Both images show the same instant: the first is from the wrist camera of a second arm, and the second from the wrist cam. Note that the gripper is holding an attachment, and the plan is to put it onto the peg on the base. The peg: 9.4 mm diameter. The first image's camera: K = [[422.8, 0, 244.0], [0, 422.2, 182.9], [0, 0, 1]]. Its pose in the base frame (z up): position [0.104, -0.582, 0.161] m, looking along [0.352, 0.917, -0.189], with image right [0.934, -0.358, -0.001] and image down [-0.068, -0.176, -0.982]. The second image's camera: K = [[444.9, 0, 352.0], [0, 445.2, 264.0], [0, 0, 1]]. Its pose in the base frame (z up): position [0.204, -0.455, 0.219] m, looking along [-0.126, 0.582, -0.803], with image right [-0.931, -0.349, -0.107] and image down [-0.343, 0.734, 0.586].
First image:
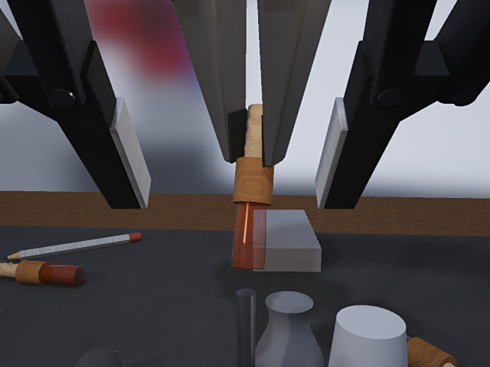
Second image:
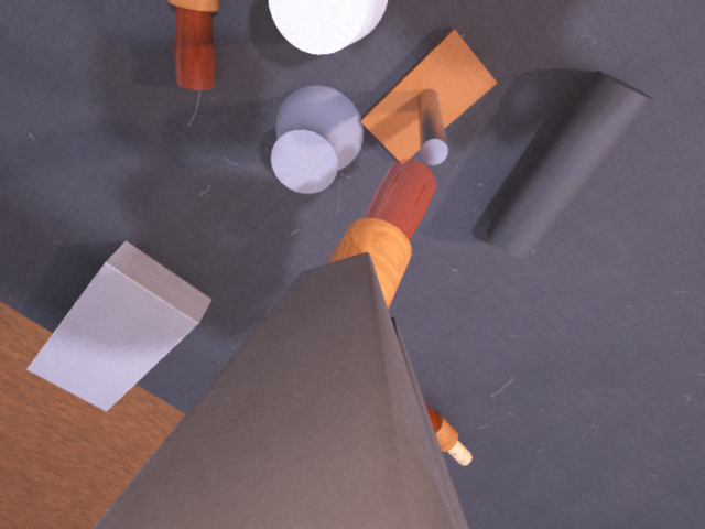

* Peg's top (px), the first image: (246, 292)
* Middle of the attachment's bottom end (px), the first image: (247, 268)
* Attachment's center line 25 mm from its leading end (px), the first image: (251, 218)
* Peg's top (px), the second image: (433, 152)
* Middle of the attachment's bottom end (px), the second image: (411, 180)
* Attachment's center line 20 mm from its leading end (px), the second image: (392, 217)
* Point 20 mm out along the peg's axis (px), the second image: (436, 177)
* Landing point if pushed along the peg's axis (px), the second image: (411, 169)
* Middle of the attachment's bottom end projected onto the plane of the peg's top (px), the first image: (247, 284)

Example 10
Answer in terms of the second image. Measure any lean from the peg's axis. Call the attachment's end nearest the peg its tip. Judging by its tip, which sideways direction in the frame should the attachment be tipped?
Left

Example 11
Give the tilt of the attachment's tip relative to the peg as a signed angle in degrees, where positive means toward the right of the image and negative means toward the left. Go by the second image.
+18°

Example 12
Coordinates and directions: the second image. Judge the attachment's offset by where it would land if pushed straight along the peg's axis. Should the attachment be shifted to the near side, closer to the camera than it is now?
Yes

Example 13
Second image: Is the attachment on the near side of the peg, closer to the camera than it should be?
No

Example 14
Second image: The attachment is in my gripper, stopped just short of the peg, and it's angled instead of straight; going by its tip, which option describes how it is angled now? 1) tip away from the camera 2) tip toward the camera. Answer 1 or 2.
2

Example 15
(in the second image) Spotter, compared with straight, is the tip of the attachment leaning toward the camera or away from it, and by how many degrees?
Toward the camera, 10°

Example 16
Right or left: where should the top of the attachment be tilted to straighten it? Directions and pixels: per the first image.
left

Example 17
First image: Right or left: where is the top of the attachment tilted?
right

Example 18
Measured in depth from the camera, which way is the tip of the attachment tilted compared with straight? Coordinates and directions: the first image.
Toward the camera

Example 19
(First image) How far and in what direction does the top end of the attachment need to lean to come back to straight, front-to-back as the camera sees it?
20° toward the camera
